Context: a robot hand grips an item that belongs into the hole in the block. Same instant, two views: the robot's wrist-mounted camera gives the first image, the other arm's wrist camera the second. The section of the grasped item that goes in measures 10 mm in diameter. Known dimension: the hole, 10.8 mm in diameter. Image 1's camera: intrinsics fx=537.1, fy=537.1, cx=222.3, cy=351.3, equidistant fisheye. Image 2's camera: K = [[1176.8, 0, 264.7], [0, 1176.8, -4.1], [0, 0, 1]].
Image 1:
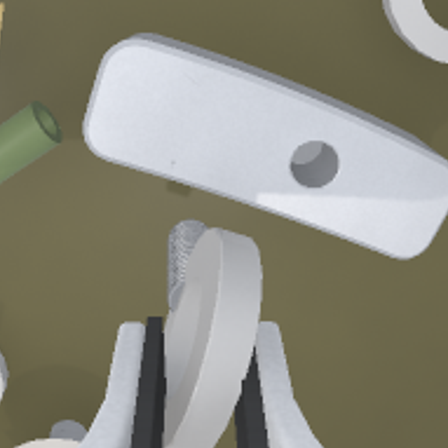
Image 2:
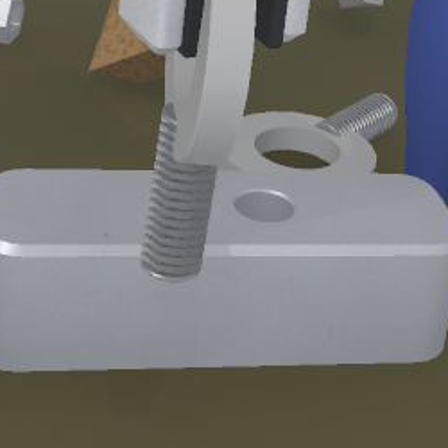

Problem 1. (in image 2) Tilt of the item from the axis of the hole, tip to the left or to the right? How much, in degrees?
Left, 2°
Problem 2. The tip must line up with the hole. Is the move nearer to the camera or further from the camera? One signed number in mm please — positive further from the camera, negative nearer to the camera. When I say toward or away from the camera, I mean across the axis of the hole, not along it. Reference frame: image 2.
28.3
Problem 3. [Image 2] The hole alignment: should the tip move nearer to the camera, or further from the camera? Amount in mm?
Further, 28.3 mm
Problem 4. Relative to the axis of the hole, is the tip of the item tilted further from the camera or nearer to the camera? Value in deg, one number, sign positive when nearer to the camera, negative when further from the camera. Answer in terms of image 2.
1
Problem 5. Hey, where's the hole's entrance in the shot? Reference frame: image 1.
[315, 165]
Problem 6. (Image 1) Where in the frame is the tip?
[190, 238]
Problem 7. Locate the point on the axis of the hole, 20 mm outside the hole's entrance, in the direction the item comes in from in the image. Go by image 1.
[335, 198]
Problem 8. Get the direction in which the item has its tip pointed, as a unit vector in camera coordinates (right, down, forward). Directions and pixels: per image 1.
[-0.08, -0.61, 0.79]
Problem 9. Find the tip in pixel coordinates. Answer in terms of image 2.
[170, 265]
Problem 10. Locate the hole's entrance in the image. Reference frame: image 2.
[264, 205]
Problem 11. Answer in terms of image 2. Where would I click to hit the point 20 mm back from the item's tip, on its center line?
[188, 152]
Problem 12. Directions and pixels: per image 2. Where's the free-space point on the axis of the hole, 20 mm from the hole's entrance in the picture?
[278, 105]
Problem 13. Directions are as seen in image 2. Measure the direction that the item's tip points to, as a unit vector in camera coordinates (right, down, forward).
[-0.16, 0.93, 0.32]
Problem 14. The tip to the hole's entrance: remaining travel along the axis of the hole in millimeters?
3.6 mm
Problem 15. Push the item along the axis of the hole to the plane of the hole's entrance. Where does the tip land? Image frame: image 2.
[168, 284]
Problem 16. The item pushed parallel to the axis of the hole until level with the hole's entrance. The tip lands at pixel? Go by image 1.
[190, 232]
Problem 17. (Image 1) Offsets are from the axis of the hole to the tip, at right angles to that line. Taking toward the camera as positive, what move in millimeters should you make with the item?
8.8 mm
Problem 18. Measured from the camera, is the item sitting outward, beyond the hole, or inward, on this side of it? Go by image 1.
Outward
